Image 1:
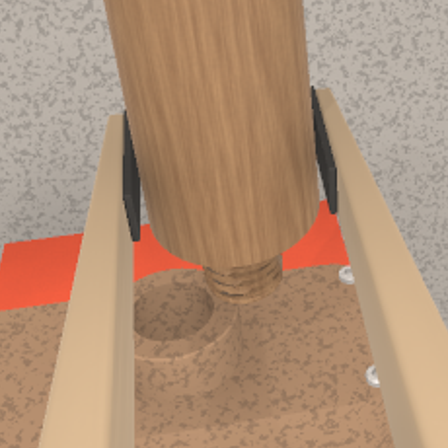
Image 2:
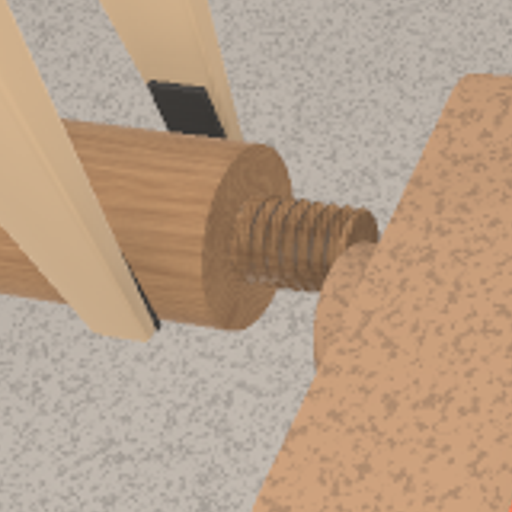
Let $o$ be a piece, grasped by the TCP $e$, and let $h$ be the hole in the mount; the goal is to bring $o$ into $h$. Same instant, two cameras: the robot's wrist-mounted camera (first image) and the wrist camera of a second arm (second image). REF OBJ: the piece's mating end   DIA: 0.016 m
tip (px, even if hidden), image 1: (244, 275)
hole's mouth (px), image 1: (171, 310)
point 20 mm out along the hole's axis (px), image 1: (157, 231)
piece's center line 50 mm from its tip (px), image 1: (215, 72)
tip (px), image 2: (361, 253)
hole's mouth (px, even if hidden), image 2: (355, 324)
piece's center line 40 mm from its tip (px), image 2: (136, 221)
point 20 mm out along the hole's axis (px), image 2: (242, 314)
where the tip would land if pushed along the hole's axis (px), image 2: (391, 256)
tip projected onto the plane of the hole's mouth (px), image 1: (247, 296)

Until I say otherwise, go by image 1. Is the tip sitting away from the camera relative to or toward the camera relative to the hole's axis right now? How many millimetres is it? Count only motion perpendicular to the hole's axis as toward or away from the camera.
away, 0.3 mm

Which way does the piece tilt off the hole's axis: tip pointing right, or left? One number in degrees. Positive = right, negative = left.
1

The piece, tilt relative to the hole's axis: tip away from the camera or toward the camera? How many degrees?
away, 7 degrees

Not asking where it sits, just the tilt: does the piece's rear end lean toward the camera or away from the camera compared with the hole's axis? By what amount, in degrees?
toward, 7 degrees

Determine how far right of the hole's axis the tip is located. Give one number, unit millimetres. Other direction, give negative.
15.4

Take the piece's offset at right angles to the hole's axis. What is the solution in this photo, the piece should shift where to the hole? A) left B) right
A

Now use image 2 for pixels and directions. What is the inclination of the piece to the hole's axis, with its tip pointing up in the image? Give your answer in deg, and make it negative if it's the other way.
-3

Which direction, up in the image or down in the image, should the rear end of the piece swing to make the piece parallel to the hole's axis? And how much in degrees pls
down, 3 degrees
